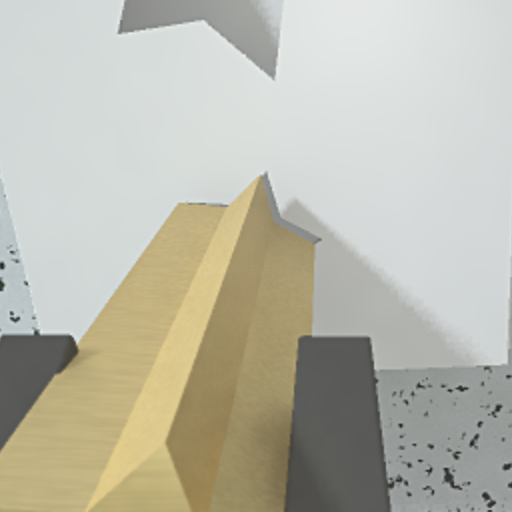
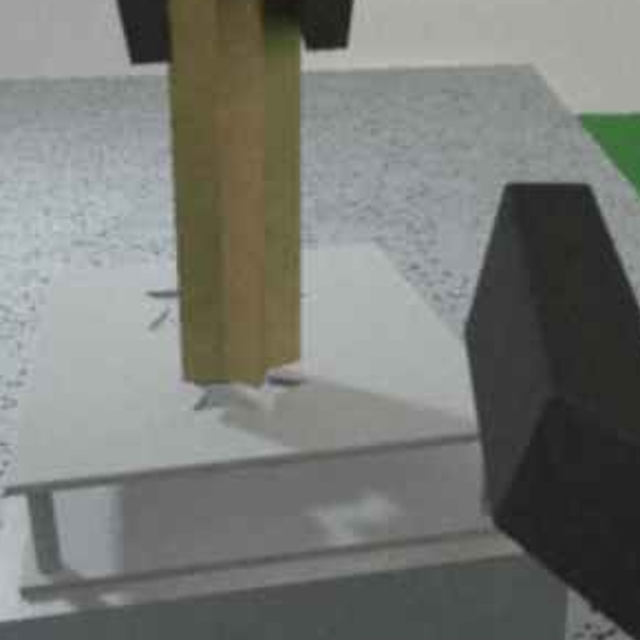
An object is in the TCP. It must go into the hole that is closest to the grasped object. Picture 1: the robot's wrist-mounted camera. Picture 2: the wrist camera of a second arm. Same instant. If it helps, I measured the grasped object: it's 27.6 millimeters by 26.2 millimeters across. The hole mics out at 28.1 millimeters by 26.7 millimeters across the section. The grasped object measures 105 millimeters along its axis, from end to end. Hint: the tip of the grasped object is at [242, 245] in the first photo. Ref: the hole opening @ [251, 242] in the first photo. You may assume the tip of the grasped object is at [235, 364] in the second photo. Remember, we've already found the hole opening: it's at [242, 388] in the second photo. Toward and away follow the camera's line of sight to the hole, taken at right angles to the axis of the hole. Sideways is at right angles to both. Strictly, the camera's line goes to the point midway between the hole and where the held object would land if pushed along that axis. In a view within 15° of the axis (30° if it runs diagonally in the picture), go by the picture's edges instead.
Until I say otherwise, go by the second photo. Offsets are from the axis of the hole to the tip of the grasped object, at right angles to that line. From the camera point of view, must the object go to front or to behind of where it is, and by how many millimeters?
To front, 0.9 mm
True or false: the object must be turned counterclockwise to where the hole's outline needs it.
True
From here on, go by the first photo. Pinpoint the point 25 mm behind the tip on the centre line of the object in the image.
[229, 284]
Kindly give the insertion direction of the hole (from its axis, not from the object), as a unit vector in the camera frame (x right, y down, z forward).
[-0.01, -0.48, 0.88]
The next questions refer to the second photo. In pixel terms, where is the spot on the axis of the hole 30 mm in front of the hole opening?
[233, 258]
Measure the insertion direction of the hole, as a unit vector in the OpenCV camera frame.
[0.05, 0.94, 0.34]
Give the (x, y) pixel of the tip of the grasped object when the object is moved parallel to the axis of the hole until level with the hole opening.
[236, 386]
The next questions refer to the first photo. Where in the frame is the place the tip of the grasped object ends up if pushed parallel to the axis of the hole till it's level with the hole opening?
[245, 237]
